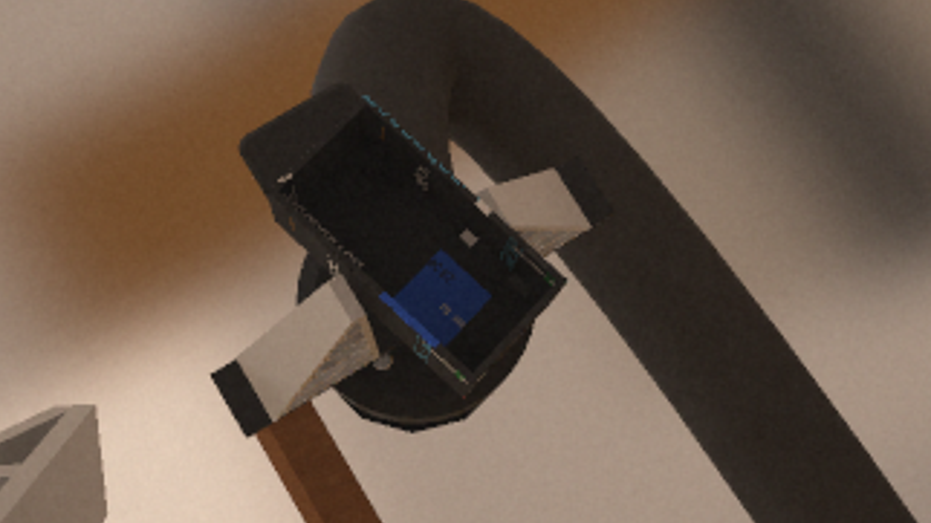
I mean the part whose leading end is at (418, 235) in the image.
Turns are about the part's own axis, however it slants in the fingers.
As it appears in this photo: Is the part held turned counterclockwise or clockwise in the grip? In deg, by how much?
Counterclockwise, 16 deg
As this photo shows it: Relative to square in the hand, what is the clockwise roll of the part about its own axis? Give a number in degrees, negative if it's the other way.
-16
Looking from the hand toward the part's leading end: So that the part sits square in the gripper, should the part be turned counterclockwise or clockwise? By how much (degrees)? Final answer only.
Counterclockwise, 16 deg
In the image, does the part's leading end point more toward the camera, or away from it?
Toward
